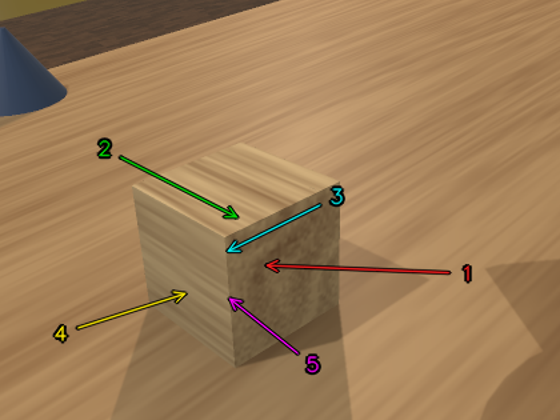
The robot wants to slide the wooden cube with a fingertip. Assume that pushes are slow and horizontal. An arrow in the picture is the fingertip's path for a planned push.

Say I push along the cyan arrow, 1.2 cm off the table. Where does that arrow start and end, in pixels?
From (320, 205) to (228, 251)

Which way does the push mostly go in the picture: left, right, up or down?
left

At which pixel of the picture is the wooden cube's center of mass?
(238, 246)

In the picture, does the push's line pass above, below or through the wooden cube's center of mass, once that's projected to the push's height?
Above it

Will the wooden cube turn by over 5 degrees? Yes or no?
Yes
